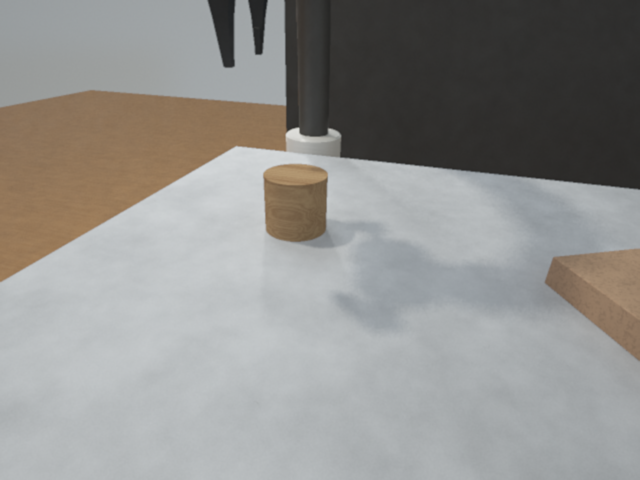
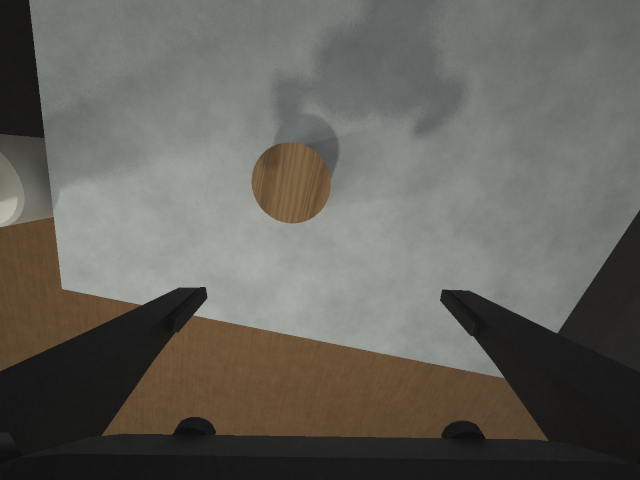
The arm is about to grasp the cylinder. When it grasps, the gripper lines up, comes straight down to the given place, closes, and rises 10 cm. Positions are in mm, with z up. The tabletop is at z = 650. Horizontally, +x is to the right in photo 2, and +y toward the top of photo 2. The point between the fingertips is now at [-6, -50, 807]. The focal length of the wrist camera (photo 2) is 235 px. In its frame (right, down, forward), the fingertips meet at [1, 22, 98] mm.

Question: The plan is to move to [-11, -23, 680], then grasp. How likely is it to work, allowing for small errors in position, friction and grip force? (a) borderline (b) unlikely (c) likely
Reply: a
